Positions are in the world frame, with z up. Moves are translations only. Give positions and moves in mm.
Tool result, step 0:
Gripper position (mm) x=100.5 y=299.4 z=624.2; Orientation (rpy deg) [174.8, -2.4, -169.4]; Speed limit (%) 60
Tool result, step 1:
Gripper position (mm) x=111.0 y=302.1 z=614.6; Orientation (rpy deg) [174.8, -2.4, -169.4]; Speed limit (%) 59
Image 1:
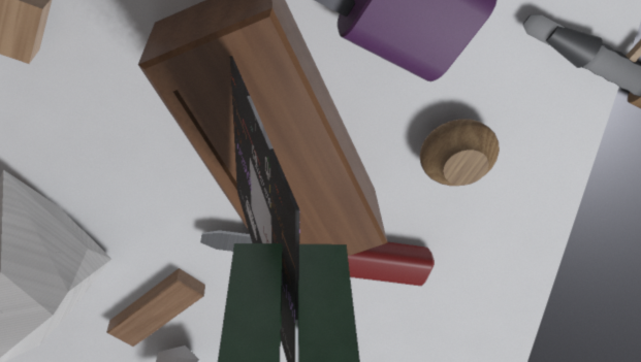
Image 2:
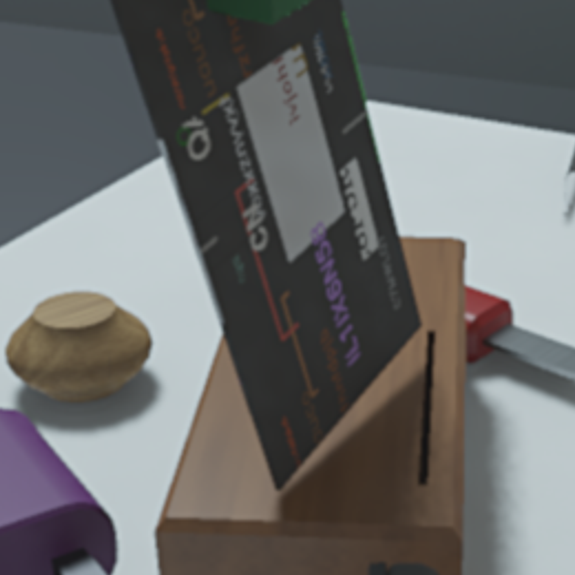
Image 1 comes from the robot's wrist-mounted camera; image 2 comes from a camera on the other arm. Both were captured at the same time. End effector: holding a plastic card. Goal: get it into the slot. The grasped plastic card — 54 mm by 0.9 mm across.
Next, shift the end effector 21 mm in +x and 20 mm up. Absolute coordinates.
x=132.0 y=302.1 z=634.6
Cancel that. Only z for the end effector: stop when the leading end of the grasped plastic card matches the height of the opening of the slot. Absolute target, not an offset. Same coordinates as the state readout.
x=111.0 y=302.1 z=611.2
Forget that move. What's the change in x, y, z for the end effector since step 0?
x=10.5 y=2.7 z=-9.6
